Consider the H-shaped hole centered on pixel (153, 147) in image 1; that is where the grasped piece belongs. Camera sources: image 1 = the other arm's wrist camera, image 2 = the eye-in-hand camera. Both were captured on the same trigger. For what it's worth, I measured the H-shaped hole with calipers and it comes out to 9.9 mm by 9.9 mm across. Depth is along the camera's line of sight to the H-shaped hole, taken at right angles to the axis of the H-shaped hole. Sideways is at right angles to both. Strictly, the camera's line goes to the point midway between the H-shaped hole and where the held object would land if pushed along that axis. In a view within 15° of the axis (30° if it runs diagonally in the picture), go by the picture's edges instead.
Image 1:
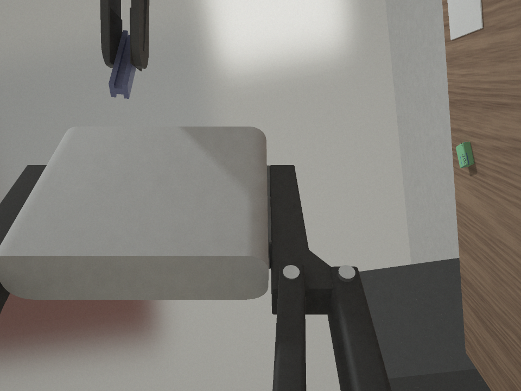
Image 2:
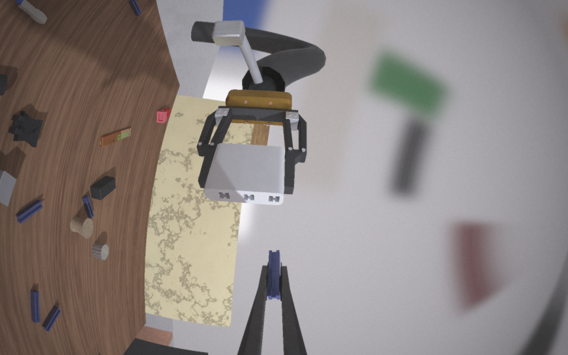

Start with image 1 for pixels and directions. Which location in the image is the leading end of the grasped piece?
[119, 91]
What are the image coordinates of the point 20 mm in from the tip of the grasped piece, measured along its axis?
[125, 63]
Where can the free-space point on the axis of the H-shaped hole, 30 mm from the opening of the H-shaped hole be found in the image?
[165, 106]
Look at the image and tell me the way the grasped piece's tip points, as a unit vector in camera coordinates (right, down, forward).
[0.01, 0.83, -0.55]
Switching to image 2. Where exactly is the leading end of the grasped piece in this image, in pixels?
[274, 253]
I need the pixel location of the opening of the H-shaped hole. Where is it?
[248, 197]
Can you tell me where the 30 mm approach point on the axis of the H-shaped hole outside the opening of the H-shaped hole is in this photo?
[245, 226]
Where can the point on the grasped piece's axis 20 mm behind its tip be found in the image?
[274, 273]
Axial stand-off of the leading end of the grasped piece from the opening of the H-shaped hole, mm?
51.3 mm
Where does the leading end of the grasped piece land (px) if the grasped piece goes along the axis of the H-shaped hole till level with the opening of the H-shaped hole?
[276, 202]
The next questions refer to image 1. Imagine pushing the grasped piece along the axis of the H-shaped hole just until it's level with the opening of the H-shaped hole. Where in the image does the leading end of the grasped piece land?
[87, 156]
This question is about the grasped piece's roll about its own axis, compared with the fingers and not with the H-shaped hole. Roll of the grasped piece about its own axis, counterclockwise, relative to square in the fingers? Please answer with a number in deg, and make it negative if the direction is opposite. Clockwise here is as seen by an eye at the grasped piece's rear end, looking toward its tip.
7
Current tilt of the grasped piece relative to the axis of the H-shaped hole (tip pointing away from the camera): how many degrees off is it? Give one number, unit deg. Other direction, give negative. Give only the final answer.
12
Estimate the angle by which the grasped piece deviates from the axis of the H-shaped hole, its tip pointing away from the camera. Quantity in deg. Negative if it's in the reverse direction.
12
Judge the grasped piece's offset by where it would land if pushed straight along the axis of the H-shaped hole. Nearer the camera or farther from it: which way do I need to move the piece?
Nearer the camera.
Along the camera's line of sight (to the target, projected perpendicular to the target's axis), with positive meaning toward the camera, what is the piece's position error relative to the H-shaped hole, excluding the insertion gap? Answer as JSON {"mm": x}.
{"mm": -16.8}
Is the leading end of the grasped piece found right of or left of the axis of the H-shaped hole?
left
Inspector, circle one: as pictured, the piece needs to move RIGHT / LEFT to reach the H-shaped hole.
Right
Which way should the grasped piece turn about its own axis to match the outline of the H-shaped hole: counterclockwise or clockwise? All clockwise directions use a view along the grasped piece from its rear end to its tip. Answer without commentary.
clockwise
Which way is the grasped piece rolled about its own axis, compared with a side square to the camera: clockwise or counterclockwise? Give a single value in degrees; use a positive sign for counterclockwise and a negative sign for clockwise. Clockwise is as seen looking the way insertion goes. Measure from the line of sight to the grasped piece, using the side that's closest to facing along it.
-16
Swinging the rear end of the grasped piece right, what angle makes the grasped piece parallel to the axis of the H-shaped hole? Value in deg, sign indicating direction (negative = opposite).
7
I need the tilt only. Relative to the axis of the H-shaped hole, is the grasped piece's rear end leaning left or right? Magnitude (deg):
7° left
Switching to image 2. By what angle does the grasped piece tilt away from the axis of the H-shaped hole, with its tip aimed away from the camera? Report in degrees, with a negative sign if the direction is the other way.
14
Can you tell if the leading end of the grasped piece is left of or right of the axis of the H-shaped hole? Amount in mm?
26.9 mm right
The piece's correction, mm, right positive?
-26.9 mm
